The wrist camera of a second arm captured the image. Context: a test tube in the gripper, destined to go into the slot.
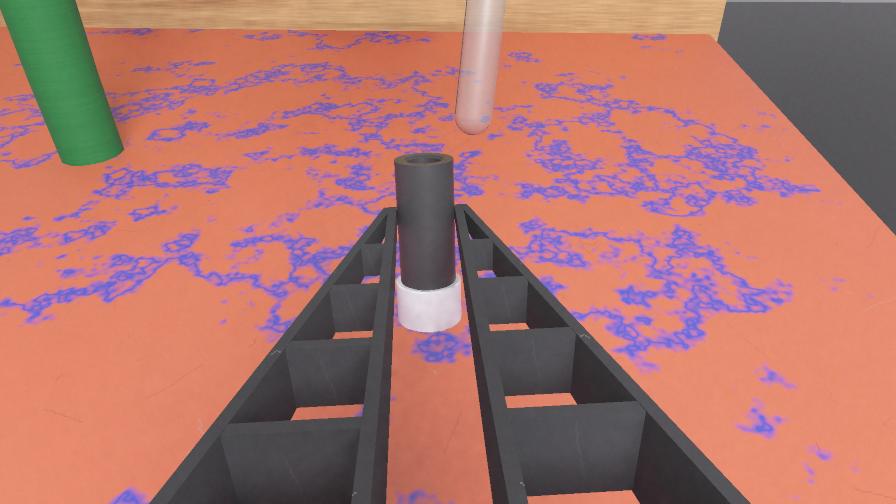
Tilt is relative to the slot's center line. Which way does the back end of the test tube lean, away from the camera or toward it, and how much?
Away from the camera, 3.8 degrees.
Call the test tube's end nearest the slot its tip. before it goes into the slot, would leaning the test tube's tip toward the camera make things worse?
yes
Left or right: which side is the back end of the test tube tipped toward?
Right
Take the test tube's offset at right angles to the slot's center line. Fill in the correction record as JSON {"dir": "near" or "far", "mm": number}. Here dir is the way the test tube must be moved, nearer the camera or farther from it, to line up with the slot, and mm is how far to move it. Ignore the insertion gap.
{"dir": "far", "mm": 23.8}
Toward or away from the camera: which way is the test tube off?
Toward the camera
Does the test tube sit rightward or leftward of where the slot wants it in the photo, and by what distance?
Rightward, 12.6 mm
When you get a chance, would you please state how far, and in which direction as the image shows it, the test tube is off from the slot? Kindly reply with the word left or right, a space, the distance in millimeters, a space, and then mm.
right 12.6 mm
